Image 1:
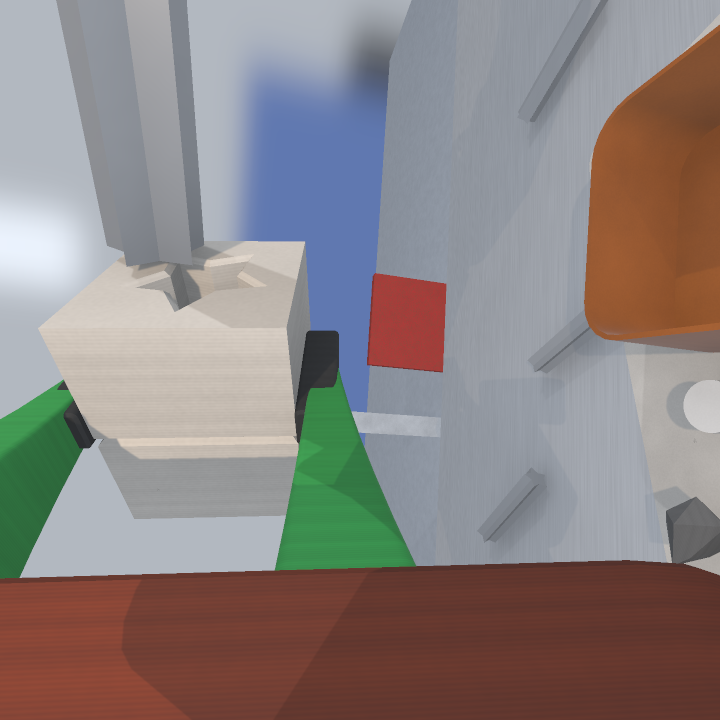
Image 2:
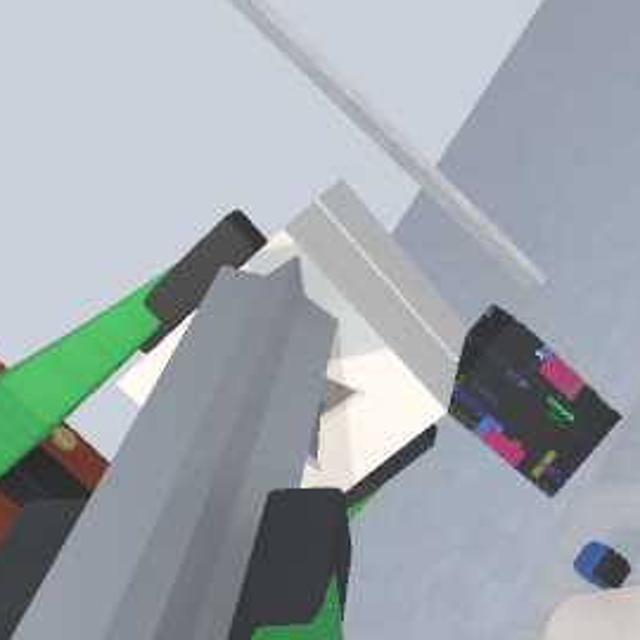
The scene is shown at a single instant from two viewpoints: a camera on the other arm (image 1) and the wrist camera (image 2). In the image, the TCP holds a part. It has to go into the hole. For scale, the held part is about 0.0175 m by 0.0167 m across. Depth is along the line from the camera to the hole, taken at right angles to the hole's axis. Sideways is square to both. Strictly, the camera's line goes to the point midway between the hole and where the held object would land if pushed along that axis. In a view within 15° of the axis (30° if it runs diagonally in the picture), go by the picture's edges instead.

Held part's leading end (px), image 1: [158, 250]
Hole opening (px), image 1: [199, 275]
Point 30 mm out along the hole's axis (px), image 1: [154, 72]
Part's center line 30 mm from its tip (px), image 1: [132, 63]
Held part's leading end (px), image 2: [274, 310]
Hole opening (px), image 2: [282, 397]
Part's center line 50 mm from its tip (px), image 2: [206, 485]
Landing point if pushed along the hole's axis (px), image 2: [276, 307]
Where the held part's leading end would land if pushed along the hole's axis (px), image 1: [159, 256]
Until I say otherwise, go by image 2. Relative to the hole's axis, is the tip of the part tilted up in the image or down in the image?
Up
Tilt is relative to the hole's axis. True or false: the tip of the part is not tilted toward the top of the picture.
False
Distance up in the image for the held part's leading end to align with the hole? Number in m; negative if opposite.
-0.014
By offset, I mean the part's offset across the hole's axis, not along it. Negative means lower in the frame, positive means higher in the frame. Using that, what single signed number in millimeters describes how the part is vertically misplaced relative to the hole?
+14 mm
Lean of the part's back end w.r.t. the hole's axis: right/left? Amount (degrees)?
Right, 5 deg
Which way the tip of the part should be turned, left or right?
It should be turned to the right.
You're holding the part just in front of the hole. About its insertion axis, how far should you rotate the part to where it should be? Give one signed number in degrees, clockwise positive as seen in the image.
-14°
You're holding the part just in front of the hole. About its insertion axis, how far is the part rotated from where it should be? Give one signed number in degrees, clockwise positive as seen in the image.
+14°
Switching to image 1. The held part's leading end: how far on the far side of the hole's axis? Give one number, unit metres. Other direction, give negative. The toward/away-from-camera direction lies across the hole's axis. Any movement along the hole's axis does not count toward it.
0.013
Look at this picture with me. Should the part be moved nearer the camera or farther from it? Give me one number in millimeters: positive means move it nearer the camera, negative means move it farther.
+13 mm
